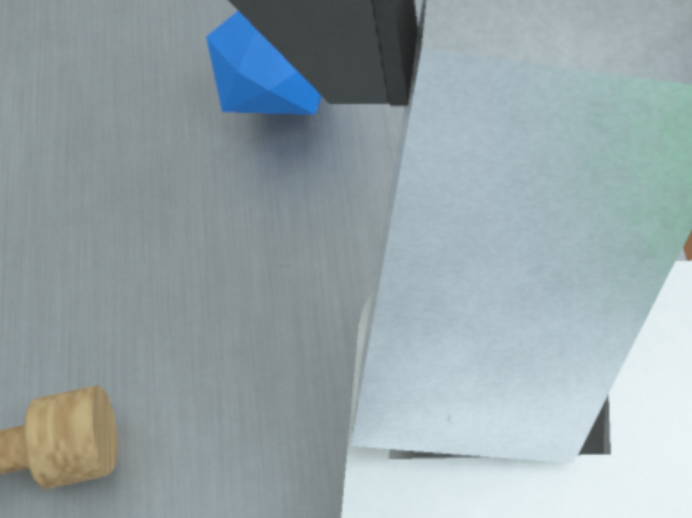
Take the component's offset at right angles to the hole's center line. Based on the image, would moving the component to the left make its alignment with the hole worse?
Yes
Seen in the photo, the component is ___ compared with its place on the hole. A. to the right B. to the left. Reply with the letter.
B
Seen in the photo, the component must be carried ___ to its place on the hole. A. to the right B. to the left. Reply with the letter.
A
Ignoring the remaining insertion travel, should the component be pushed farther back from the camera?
Yes.
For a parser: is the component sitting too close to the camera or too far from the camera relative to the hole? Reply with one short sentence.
It is too close to the camera.
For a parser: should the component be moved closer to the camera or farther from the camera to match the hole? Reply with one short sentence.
It should be moved farther from the camera.
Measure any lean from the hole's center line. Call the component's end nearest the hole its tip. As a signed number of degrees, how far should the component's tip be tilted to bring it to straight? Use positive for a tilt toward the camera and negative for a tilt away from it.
-2.6°
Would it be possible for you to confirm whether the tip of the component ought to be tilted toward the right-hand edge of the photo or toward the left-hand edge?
It ought to be tilted toward the right-hand edge.
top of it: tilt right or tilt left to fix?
left
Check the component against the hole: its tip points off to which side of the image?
Left
